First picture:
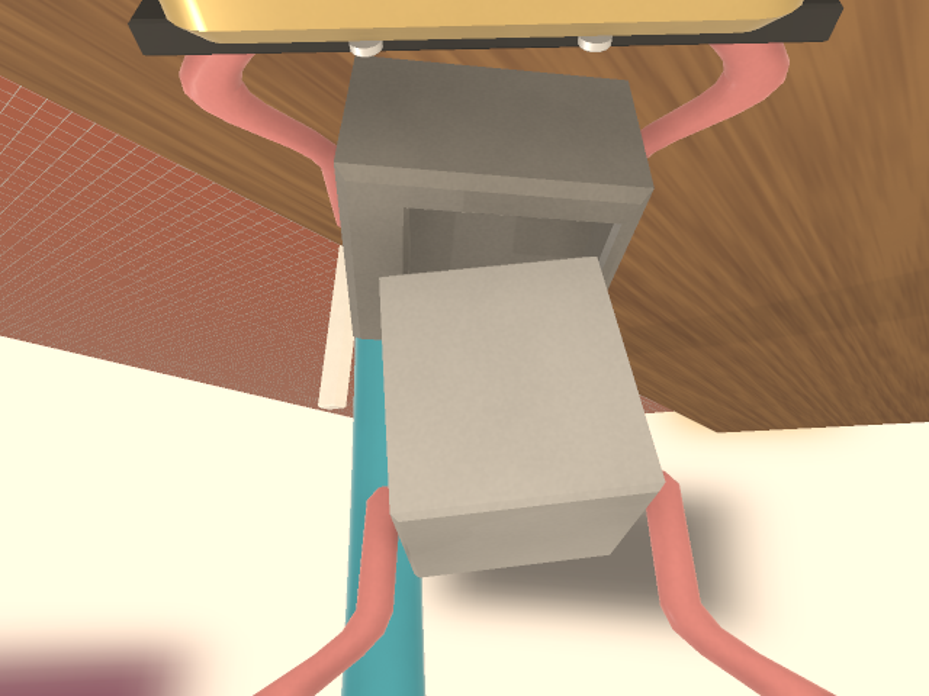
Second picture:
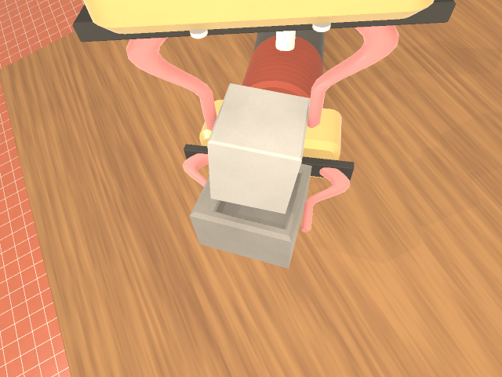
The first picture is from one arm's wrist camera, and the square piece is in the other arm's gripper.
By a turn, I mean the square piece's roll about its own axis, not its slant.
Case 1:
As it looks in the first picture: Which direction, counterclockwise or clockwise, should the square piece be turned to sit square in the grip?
Counterclockwise
